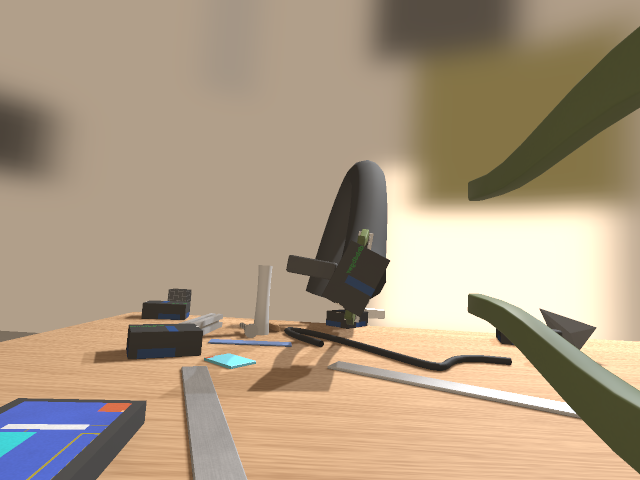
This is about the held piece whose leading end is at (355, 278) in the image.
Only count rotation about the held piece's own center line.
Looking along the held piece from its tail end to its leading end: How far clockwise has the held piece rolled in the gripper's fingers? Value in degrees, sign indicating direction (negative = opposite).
-18.4
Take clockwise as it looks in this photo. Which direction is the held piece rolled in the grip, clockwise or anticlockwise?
clockwise
